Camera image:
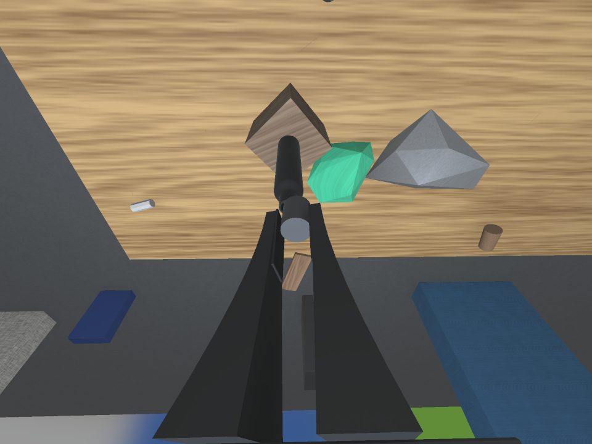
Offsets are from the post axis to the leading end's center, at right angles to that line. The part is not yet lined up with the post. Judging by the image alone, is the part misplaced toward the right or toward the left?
Toward the right

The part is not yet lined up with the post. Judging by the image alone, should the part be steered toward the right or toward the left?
Toward the left

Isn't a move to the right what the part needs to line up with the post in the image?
No

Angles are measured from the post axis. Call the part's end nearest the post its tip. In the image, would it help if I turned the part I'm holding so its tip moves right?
No

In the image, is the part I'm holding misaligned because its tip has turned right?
Yes

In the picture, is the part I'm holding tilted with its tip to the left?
No

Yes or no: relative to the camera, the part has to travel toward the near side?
No
